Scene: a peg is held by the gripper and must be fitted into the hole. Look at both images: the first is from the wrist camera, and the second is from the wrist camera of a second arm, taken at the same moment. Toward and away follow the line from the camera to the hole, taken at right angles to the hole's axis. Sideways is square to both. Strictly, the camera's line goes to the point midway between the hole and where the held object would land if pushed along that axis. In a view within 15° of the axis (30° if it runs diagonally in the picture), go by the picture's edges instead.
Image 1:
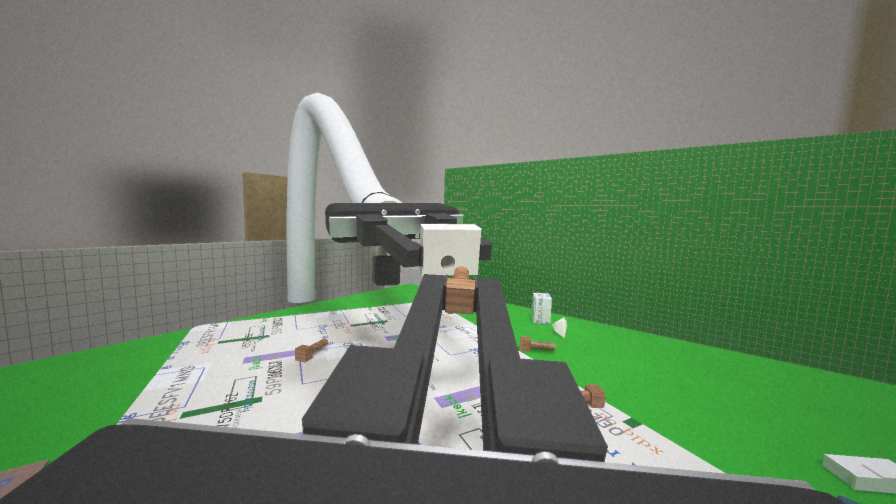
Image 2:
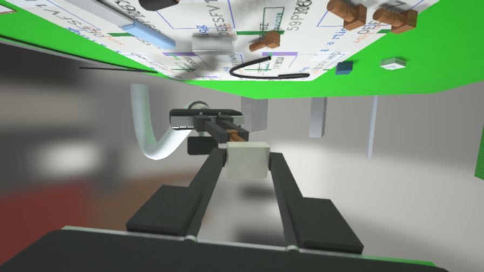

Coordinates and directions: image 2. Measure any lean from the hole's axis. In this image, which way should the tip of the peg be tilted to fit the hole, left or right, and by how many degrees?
Left, 13 degrees

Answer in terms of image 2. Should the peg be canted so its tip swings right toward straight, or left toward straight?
Left

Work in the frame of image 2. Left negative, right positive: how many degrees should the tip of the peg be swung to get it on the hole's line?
-13°

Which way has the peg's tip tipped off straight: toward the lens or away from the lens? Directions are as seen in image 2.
Away from the lens, by 8°.

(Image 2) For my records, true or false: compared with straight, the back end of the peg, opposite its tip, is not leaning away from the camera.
True

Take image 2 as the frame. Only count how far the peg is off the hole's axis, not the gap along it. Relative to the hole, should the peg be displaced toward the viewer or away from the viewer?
Toward the viewer

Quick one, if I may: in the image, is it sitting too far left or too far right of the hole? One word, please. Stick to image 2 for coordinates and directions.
right
